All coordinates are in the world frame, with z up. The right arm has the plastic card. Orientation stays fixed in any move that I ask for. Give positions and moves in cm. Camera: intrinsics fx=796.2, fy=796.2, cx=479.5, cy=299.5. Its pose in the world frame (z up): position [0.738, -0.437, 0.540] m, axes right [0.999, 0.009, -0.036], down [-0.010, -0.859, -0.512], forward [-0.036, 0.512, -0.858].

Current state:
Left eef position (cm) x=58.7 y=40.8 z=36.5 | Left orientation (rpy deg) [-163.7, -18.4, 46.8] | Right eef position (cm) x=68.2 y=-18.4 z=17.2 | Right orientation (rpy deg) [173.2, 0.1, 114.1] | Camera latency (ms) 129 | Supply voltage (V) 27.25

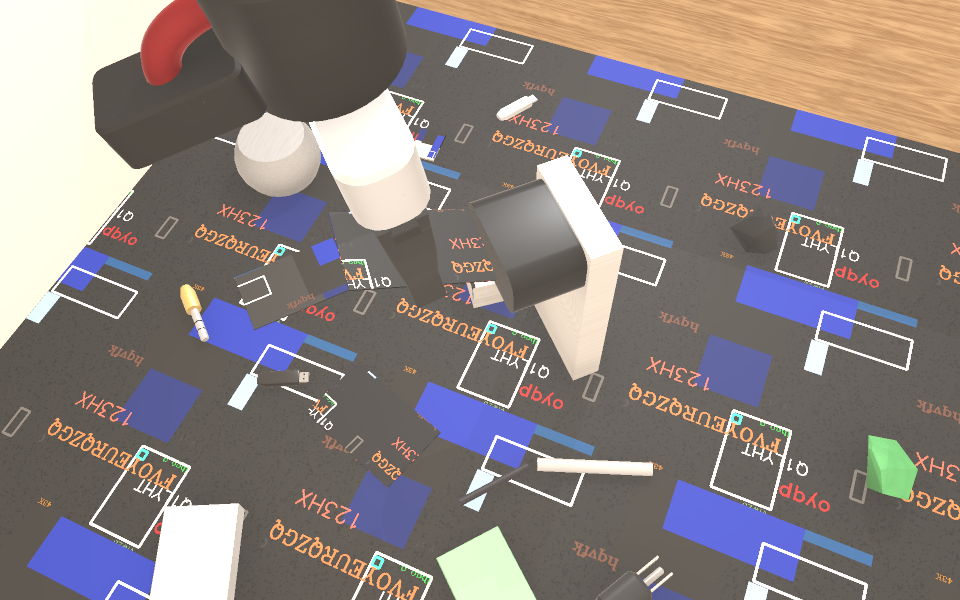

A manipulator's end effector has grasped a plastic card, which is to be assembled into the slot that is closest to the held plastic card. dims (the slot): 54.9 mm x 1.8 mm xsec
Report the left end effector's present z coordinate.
36.5 cm
